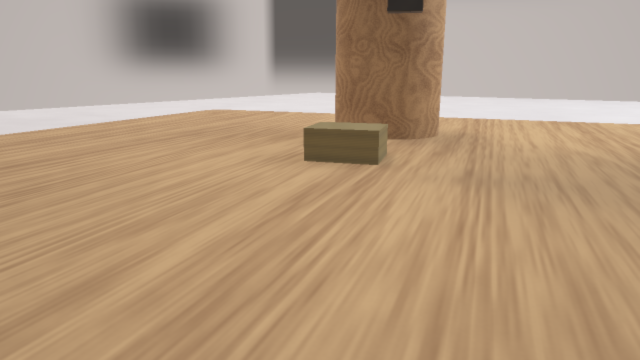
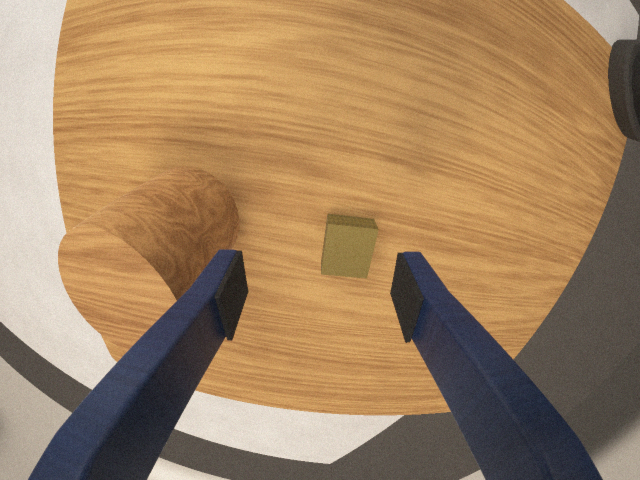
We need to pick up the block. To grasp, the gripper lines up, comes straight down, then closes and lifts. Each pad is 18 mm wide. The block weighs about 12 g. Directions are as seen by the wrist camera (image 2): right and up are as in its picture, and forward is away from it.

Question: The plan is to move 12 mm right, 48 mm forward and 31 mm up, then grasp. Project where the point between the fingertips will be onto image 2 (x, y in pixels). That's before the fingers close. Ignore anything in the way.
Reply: (342, 202)

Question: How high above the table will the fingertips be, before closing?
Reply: 11 mm

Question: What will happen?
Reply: The fingers miss it, and close on air.
